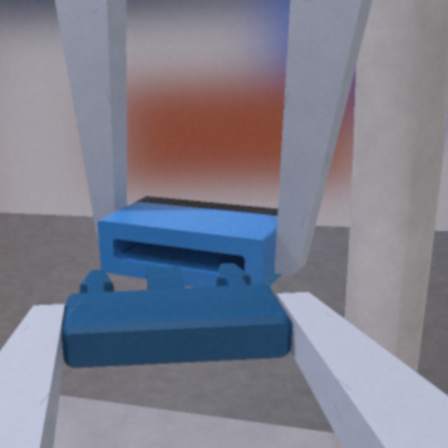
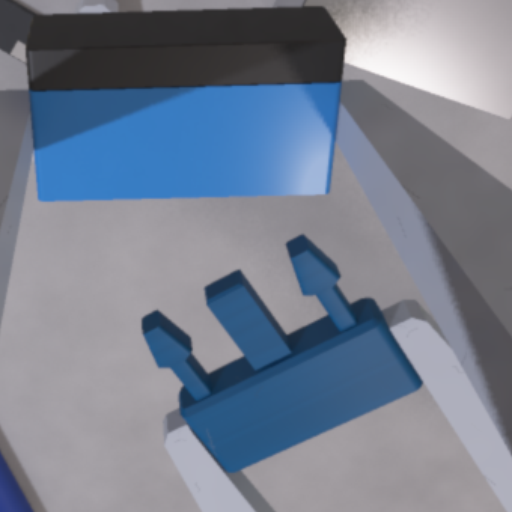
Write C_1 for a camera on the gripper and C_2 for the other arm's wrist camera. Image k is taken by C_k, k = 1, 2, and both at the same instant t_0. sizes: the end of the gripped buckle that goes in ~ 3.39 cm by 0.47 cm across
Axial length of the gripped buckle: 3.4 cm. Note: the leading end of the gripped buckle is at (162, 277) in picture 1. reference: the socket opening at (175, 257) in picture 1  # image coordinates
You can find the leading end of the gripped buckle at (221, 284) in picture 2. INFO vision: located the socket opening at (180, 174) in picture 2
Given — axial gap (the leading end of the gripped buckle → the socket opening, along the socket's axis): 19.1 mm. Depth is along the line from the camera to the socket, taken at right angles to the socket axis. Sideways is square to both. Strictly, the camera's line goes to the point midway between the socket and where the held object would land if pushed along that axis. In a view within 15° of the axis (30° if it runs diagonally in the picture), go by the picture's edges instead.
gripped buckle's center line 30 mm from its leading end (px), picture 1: (175, 334)
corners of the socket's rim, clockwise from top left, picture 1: (112, 238), (245, 256), (244, 278), (113, 258)
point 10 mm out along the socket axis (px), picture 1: (155, 271)
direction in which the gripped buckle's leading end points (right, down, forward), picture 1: [-0.02, -0.40, 0.92]
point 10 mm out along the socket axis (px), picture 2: (179, 228)
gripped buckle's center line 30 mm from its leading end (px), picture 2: (309, 404)
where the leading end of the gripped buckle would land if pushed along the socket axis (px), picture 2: (226, 183)
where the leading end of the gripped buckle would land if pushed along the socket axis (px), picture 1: (201, 248)

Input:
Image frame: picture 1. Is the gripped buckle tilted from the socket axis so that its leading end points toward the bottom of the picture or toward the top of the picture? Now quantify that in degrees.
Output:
up, 17°

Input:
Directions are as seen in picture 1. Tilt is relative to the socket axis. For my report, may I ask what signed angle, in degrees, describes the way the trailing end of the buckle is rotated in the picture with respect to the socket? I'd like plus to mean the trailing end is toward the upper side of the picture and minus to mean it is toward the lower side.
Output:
-17°

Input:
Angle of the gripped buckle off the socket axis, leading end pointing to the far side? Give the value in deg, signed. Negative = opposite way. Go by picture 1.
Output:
+27

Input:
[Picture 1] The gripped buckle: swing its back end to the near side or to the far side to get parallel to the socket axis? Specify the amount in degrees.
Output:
far side, 27°

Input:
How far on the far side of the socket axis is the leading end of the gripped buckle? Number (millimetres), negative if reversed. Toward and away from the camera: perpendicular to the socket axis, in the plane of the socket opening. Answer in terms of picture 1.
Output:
-7.0

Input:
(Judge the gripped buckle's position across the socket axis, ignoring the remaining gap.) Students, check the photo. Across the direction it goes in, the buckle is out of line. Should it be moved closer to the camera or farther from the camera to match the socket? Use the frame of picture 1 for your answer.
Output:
Farther

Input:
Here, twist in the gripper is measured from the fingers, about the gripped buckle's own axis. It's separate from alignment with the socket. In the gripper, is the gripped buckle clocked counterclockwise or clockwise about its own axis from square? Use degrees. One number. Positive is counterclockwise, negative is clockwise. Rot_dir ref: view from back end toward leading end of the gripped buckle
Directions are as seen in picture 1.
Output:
0
